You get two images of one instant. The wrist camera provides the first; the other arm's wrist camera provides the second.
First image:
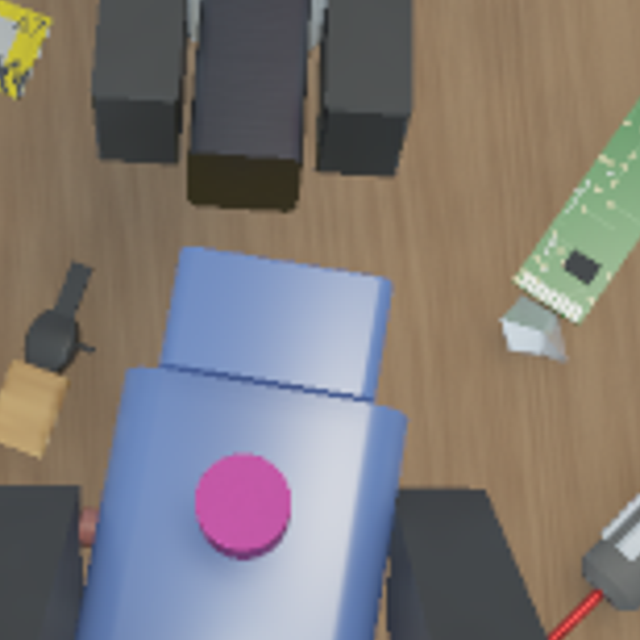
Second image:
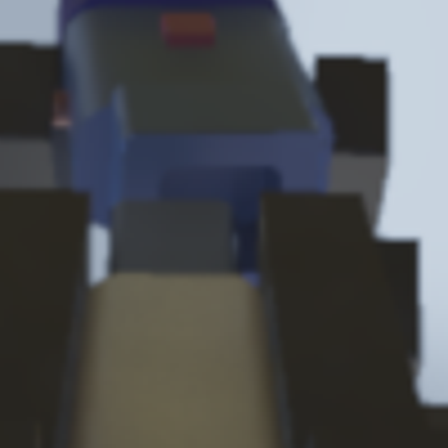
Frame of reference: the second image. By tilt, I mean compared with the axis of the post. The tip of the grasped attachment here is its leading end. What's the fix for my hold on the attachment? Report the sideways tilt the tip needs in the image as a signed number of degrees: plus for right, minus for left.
-6°
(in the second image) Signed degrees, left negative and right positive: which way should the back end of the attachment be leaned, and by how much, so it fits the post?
+6°
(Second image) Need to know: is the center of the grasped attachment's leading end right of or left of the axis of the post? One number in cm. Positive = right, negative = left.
0.60
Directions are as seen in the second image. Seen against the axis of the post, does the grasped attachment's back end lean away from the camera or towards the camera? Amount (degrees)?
Towards, 8°
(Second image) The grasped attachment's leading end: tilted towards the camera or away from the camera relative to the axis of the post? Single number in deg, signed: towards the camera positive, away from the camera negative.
-8
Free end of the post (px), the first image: (243, 183)
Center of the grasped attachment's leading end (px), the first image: (285, 291)
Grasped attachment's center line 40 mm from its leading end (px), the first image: (230, 612)
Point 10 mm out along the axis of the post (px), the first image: (238, 254)
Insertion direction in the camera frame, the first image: [0.07, -0.94, 0.34]
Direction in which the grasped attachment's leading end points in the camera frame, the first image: [0.17, -0.96, 0.20]
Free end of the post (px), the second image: (171, 257)
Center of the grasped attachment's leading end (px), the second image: (219, 221)
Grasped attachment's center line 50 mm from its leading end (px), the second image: (174, 58)
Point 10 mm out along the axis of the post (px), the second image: (171, 225)
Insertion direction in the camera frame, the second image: [-0.02, 0.30, -0.95]
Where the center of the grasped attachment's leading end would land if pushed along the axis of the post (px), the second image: (223, 270)
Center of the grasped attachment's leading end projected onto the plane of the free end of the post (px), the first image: (291, 180)
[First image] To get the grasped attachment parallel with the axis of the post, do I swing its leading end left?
Yes
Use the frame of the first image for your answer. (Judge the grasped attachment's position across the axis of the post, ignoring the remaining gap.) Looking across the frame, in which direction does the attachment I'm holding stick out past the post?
To the right.
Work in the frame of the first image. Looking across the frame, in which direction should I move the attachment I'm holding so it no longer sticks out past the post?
To the left.
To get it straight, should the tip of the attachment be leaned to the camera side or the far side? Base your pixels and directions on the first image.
Lean it 8° to the far side.
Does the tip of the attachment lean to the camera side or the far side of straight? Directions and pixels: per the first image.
It leans to the camera side, by 8°.
